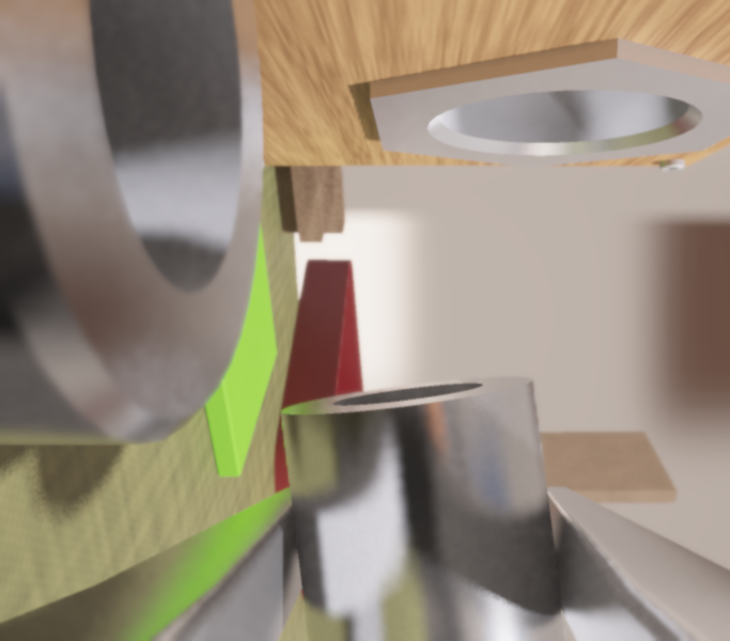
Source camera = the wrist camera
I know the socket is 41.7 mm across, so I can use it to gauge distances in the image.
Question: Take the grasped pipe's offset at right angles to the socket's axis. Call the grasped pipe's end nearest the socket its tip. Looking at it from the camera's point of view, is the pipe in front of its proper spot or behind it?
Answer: front
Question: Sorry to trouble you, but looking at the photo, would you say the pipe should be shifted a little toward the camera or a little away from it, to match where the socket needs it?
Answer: away
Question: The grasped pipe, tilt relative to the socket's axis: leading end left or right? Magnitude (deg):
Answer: Left, 7°
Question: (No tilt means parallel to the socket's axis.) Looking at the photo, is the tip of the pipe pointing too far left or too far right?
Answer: It's pointing too far left.
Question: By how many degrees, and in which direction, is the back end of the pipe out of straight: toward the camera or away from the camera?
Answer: 2°, toward the camera
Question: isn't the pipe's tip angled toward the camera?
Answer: no
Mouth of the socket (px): (560, 128)
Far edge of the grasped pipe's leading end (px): (420, 383)
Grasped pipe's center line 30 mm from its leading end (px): (432, 592)
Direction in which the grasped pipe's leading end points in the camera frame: [-0.12, -0.99, 0.02]
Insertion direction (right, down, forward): [0.00, -1.00, -0.02]
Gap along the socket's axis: 43.6 mm
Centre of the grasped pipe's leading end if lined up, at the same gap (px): (559, 382)
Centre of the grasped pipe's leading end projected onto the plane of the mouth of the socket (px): (407, 102)
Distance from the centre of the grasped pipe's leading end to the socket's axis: 30.5 mm
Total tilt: 8°
